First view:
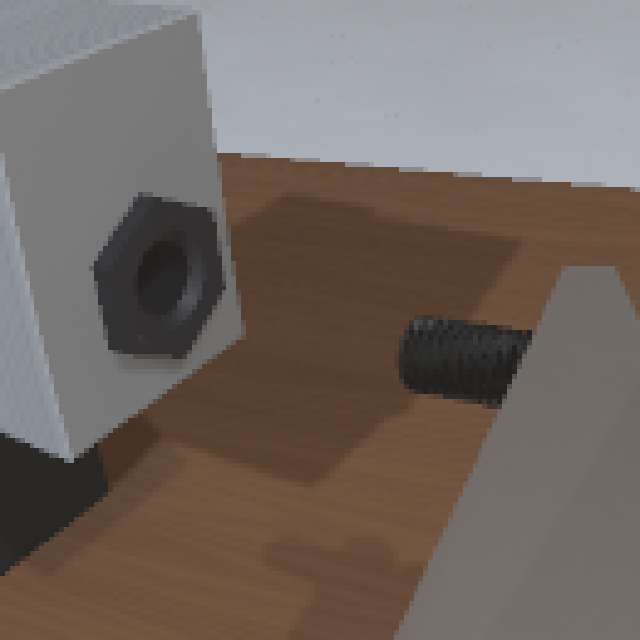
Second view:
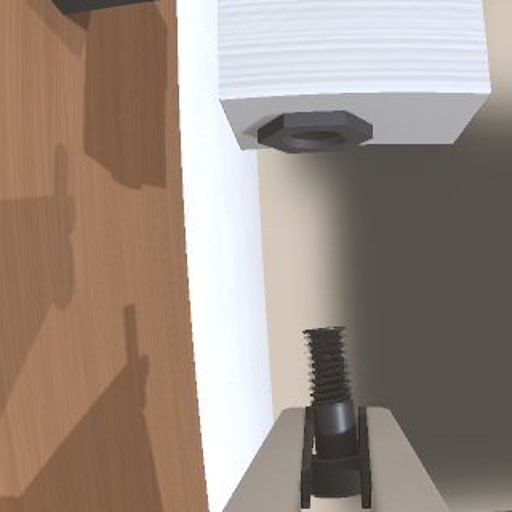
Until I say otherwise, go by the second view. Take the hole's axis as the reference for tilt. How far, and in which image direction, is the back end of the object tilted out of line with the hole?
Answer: 4° to the right
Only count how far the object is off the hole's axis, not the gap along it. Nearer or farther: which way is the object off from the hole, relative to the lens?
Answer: Nearer
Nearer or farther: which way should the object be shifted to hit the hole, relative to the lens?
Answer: Farther
